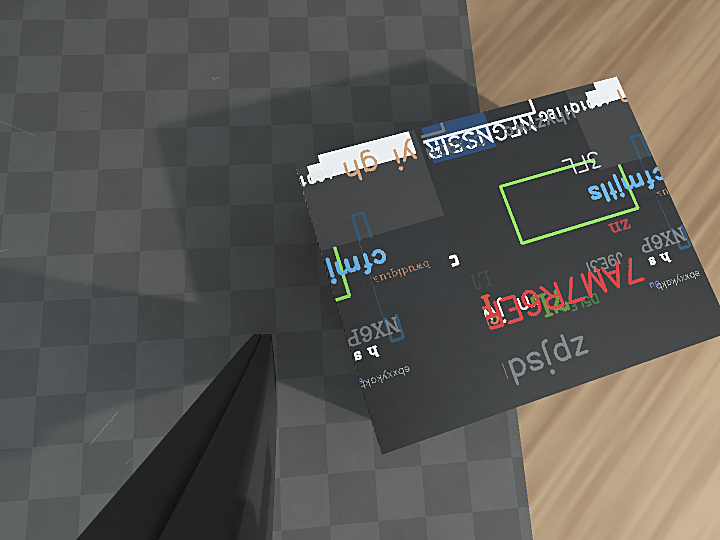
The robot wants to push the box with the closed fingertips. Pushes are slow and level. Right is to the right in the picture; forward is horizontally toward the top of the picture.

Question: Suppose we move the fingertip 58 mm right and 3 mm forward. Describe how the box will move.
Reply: It slides, and turns counterclockwise by about 15° (seen from above).
